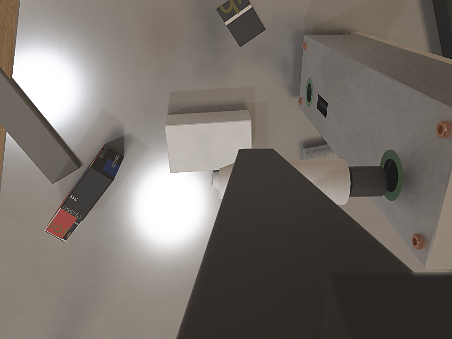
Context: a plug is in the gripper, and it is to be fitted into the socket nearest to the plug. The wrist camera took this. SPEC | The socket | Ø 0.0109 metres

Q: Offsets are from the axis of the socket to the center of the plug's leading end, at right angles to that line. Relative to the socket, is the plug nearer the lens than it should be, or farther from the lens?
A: Farther
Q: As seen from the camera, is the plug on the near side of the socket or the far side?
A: far
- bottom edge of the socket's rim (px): (391, 192)
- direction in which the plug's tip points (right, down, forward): [1.00, -0.01, 0.02]
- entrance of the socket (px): (390, 175)
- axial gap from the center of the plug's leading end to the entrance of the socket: 0 mm
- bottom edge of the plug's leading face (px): (384, 191)
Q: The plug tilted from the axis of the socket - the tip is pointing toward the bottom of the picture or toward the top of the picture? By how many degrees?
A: down, 1°
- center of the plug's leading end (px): (384, 181)
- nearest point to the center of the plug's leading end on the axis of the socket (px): (389, 175)
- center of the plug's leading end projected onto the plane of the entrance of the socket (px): (385, 181)
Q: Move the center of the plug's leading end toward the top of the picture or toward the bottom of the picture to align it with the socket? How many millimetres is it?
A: up, 2 mm
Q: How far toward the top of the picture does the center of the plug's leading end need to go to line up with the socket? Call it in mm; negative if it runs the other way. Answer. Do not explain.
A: 2
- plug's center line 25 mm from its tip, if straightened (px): (310, 183)
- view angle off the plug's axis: 68°
